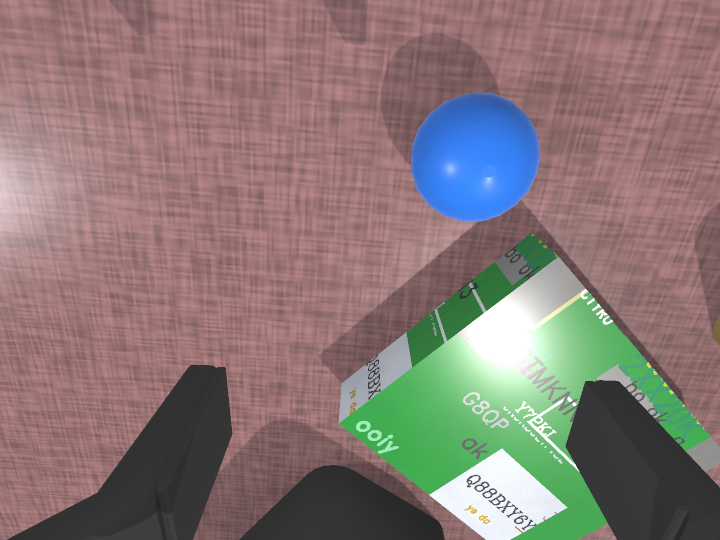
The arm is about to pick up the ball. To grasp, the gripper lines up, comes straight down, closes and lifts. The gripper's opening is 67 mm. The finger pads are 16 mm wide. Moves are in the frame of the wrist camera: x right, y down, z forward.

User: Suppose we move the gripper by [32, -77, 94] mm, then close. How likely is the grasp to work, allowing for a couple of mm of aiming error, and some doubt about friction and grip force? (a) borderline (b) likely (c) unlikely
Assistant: b

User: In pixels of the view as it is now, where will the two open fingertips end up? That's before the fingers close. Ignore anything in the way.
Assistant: [376, 144] and [539, 151]
